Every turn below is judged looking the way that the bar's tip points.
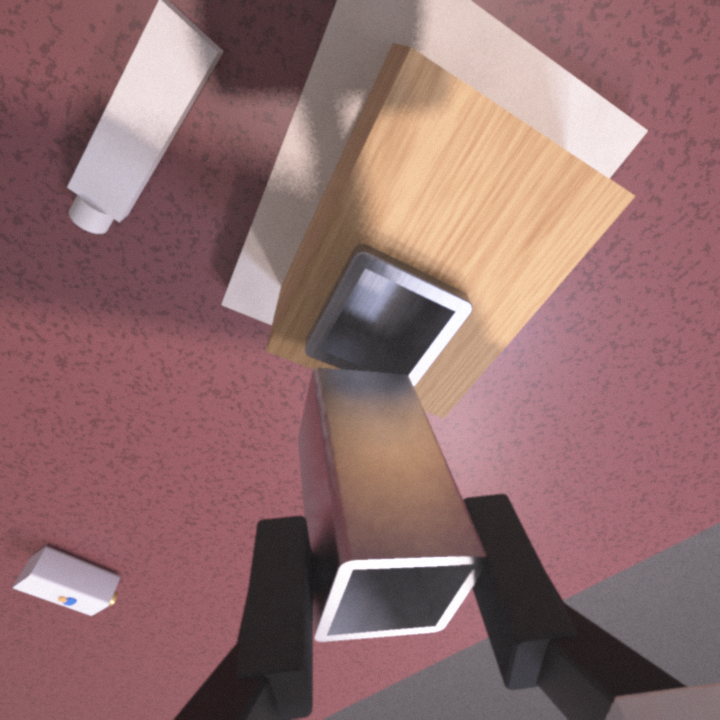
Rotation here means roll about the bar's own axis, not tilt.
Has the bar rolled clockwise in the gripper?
yes
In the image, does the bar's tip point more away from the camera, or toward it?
away
